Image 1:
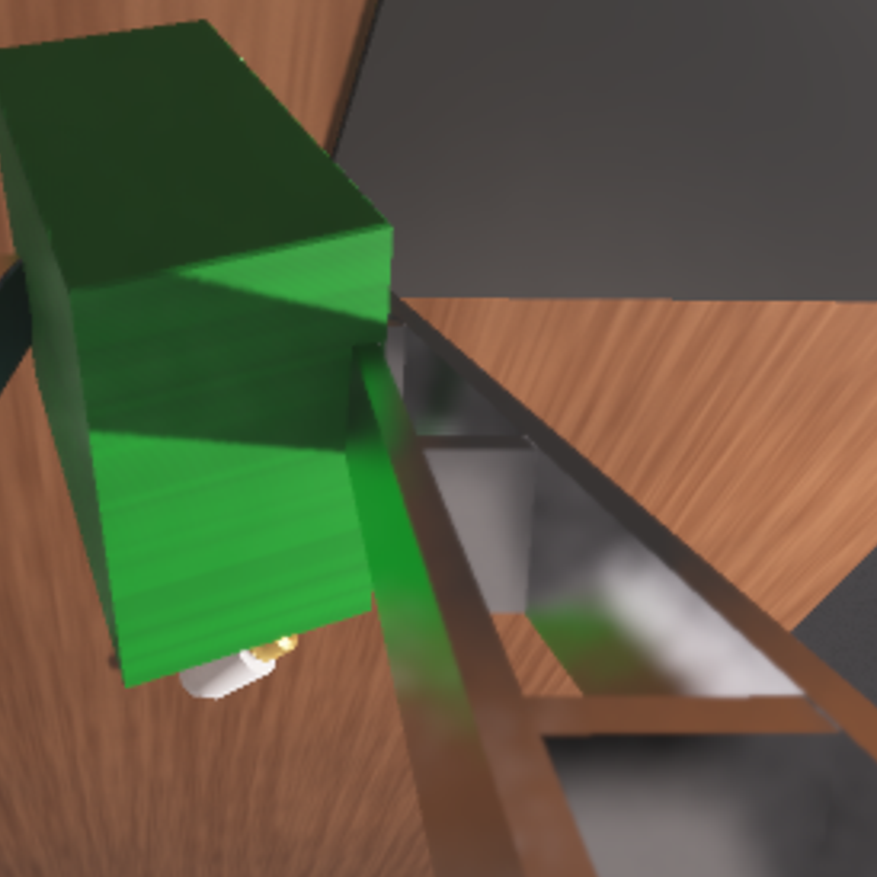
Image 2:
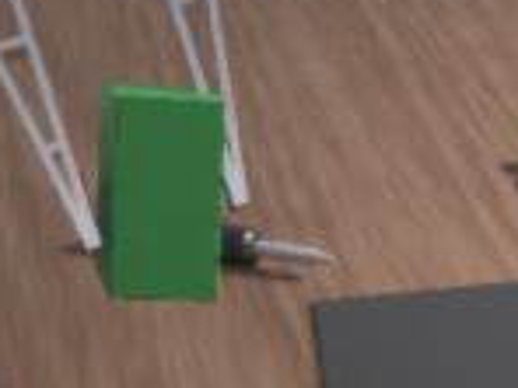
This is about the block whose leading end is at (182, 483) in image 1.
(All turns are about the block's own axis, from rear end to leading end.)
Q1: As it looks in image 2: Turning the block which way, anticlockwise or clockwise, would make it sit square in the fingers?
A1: anticlockwise
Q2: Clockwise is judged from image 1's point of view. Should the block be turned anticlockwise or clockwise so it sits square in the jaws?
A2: clockwise
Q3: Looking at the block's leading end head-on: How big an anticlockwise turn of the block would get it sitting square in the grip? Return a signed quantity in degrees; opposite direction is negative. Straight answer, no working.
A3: 19
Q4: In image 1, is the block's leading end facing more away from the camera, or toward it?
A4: away
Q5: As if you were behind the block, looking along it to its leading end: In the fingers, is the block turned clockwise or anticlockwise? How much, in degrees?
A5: 19° anticlockwise
